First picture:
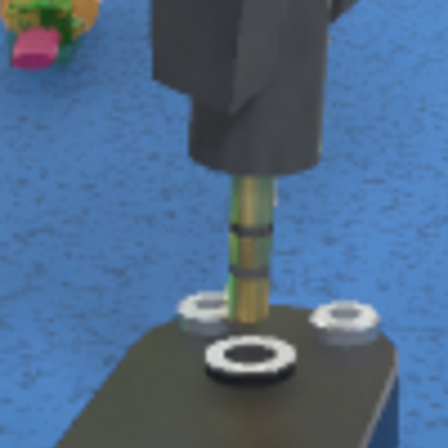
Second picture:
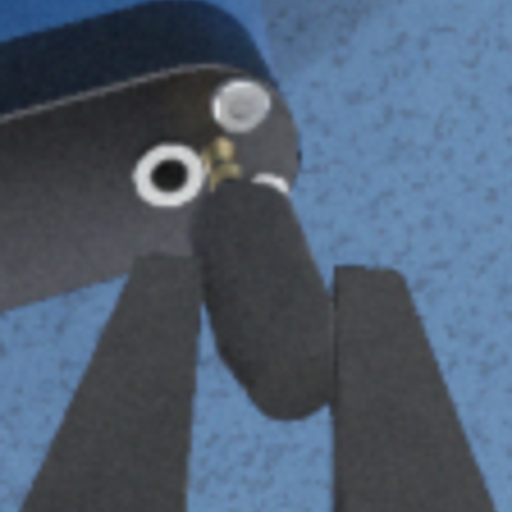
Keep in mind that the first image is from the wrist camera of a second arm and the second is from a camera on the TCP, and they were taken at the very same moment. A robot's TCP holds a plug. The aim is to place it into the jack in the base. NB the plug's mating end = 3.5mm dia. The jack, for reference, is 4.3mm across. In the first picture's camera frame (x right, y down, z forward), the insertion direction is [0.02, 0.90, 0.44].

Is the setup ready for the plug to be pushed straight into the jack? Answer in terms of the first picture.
Not yet. Swing the plug's tail end 3° left, pivoting on its tip. Shift the plug 0.57 cm to the near side. Then slide it straight in.
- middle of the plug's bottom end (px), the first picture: [247, 319]
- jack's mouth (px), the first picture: [250, 354]
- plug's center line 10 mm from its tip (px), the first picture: [252, 203]
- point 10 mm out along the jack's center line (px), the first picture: [248, 234]
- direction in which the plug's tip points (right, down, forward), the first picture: [-0.04, 0.89, 0.46]
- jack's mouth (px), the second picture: [169, 175]
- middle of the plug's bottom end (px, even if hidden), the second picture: [218, 151]
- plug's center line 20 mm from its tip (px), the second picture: [254, 263]
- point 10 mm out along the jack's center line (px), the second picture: [182, 223]
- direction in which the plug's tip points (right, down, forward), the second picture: [-0.20, -0.44, 0.87]
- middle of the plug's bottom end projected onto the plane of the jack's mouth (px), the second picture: [217, 148]
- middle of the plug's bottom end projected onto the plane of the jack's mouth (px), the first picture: [247, 327]
